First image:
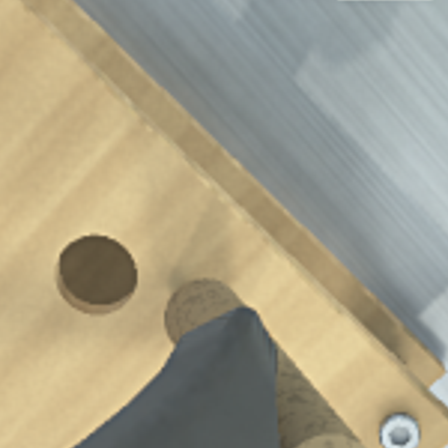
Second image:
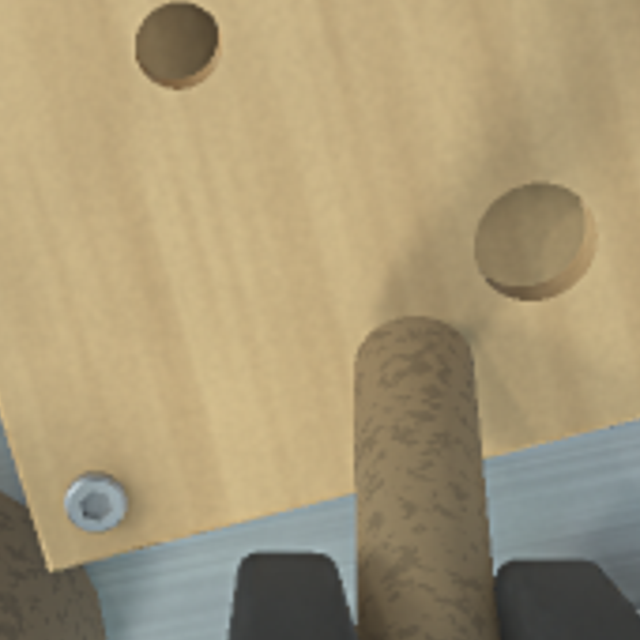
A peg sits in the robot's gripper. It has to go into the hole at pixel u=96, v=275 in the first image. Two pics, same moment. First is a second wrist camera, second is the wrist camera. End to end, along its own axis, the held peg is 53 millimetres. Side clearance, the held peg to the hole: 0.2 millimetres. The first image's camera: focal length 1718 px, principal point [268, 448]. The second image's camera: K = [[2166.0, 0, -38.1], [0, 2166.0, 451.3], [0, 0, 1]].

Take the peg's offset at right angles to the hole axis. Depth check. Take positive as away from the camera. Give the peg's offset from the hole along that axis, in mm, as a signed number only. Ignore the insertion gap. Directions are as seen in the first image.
+0.6
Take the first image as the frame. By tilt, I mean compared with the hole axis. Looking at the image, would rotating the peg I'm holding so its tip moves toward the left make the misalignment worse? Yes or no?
Yes
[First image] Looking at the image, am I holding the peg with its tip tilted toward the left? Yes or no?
Yes
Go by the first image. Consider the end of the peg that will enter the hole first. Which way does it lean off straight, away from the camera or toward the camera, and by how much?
Away from the camera, 3.7°
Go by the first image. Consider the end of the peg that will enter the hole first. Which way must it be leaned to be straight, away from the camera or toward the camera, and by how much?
Toward the camera, 3.7°
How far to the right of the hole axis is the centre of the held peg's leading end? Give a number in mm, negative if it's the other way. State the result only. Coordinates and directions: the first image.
13.0
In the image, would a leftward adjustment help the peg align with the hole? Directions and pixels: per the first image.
Yes
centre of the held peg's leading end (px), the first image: [203, 317]
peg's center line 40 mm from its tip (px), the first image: [290, 434]
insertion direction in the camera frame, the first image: [0.00, -0.35, 0.93]
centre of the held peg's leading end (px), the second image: [413, 367]
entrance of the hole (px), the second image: [535, 242]
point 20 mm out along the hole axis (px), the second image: [596, 318]
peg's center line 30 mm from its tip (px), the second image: [425, 595]
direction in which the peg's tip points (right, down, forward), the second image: [0.15, -0.54, 0.83]
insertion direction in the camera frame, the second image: [0.04, -0.35, 0.93]
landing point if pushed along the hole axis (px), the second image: [406, 352]
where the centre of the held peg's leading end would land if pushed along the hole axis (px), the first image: [204, 308]
